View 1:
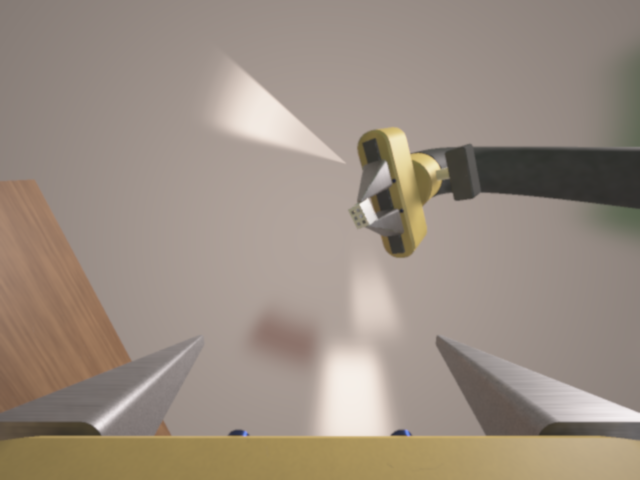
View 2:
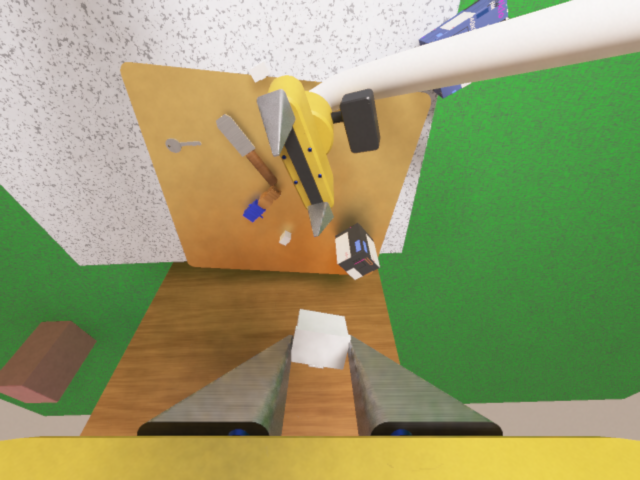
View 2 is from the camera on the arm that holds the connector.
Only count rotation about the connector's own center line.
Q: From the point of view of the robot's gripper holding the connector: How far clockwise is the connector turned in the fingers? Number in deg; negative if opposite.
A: 11
